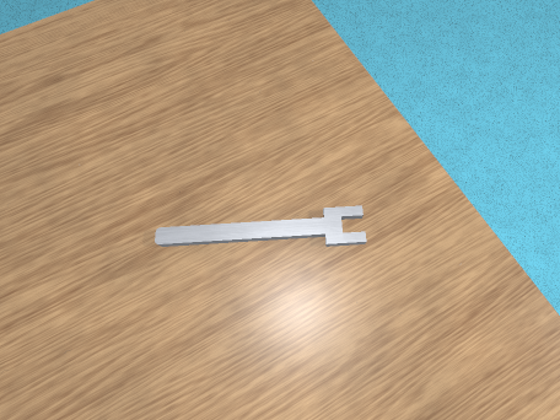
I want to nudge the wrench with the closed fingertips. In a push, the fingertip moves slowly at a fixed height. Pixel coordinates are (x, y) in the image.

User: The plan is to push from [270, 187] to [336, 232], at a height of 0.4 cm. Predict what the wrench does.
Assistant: It slides, and turns clockwise by about 15° (seen from above).

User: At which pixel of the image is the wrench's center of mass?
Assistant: [270, 230]

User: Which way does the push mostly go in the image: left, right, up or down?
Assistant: right
